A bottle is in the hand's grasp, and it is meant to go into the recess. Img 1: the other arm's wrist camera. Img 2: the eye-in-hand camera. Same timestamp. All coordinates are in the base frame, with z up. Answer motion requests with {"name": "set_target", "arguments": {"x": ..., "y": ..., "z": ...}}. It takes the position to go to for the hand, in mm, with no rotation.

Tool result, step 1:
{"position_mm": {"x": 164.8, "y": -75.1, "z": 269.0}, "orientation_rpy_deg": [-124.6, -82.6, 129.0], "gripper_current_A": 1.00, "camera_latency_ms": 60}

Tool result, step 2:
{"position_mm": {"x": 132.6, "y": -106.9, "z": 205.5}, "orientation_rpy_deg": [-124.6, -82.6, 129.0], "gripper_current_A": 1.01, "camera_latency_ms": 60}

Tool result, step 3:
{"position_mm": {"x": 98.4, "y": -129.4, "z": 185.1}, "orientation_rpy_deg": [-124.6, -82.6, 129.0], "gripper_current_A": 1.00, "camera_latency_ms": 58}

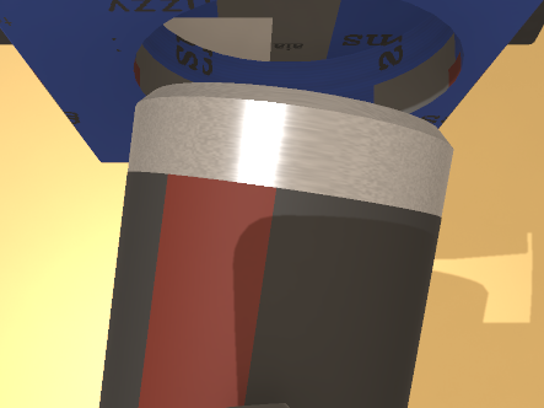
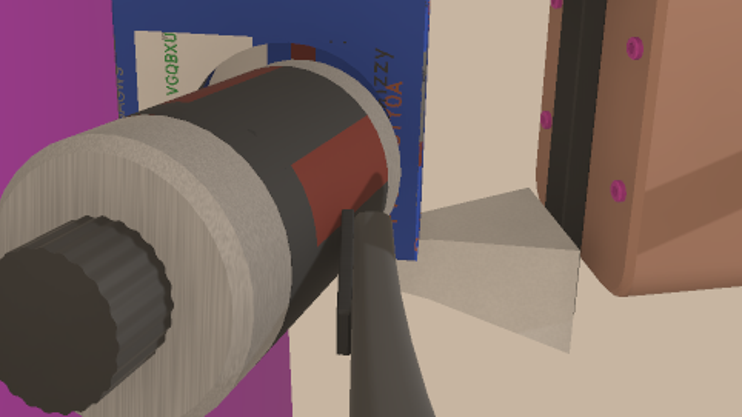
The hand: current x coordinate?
98.4 mm
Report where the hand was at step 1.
{"x": 164.8, "y": -75.1, "z": 269.0}
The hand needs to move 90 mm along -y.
{"name": "set_target", "arguments": {"x": 98.4, "y": -219.4, "z": 185.1}}
